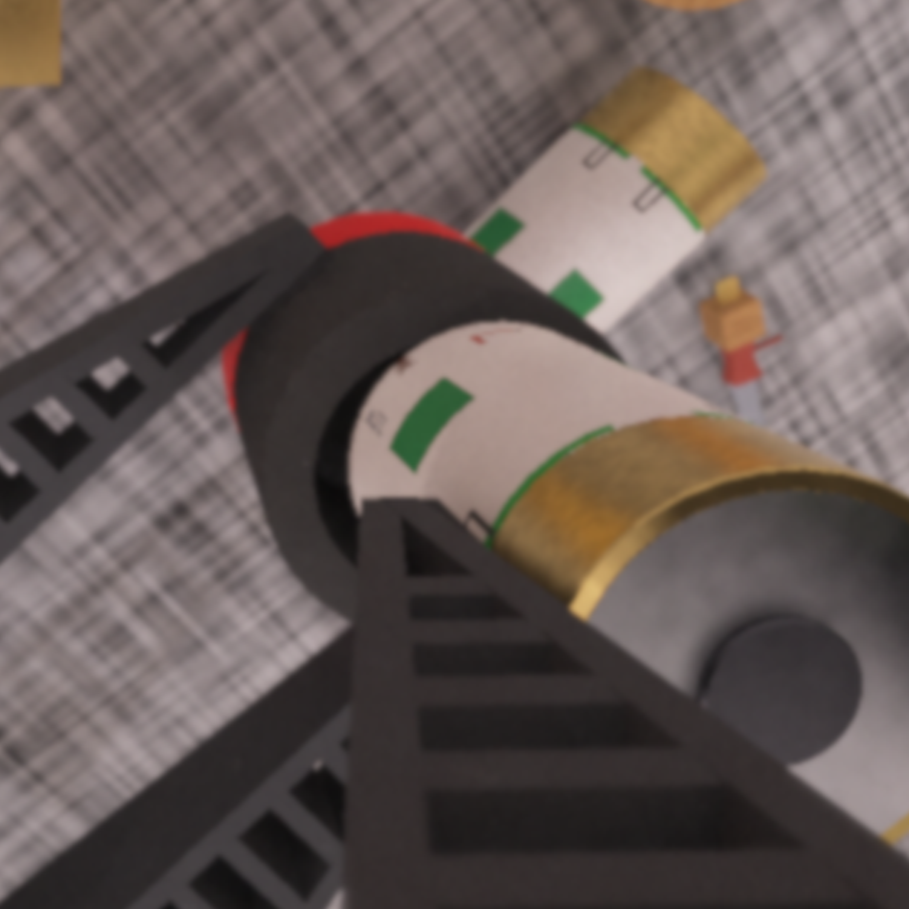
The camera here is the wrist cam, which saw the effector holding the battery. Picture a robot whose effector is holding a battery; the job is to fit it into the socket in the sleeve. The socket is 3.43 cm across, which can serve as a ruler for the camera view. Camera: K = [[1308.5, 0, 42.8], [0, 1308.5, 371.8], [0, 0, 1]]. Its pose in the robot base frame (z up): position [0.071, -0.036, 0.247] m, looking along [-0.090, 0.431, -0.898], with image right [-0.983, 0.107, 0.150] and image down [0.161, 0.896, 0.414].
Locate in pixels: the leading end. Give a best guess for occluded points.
[489, 459]
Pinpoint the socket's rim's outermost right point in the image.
[597, 474]
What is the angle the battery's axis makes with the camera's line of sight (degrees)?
24
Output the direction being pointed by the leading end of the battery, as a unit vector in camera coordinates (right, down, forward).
[0.00, -0.20, 0.98]
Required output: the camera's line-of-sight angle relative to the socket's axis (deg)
25
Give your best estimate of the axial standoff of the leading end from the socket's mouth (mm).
5
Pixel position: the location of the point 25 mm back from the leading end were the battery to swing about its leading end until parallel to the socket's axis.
[561, 547]
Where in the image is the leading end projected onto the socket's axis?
[465, 486]
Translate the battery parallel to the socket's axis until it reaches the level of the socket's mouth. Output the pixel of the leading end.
[478, 446]
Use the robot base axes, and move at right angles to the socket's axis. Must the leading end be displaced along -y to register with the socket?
no
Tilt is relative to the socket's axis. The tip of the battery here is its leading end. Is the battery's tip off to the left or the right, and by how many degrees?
The left, 2°
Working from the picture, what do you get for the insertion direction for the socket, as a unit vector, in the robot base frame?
[-0.17, 0.17, -0.97]
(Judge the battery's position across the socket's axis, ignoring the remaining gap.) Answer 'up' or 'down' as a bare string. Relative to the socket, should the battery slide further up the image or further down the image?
down
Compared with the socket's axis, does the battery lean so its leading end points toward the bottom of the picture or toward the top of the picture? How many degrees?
5 deg down
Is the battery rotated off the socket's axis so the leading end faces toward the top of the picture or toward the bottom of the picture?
down
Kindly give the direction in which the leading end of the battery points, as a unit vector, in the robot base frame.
[-0.12, 0.24, -0.96]
